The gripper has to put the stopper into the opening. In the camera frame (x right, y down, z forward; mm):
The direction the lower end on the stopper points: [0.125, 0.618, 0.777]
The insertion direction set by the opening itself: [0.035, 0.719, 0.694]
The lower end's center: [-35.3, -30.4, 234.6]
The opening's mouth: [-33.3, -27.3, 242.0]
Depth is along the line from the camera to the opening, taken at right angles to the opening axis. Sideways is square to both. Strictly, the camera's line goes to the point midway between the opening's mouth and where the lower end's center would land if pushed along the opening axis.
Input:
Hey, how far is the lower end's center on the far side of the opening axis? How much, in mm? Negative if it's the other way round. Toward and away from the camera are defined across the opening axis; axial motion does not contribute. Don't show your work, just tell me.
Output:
-3

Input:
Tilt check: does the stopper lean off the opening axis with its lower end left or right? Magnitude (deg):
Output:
right, 6.6 deg

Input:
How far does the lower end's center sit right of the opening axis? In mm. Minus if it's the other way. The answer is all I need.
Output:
-2

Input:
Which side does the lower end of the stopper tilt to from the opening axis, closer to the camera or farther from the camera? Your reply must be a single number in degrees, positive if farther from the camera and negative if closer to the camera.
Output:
6.3
